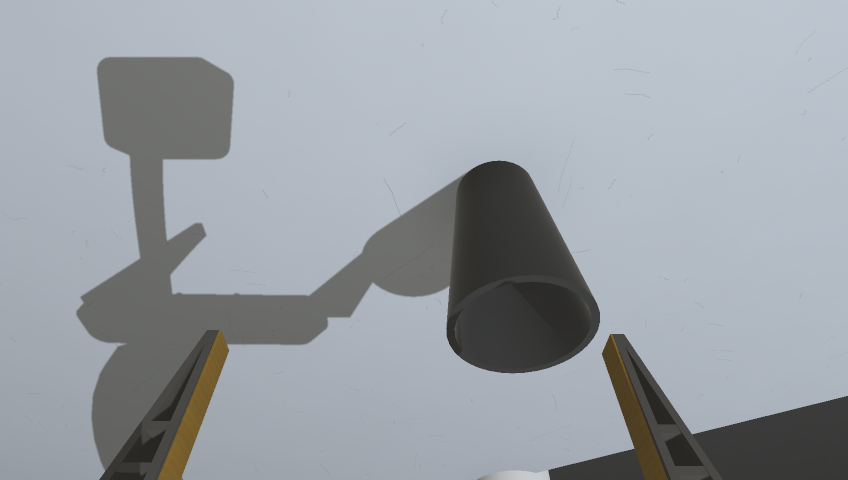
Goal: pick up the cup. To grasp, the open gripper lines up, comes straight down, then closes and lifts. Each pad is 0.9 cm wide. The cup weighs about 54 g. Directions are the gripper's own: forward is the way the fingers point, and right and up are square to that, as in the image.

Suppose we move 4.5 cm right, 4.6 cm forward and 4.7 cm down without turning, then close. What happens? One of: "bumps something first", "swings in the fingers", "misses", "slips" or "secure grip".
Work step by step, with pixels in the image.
Open fingertips: [396, 323] and [649, 325]
Their height above the table: 9.4 cm
Way in: clear.
The fingers overlap it by 0.3 cm from their tips.
Width at the pads: 6.2 cm
Once gripped, the pads press on it head-on.
Weight: about 54 g
Center of mass: [506, 249], 1.0 cm horizontally from the middle of where it's gripped
The pads can hold that.
Answer: secure grip
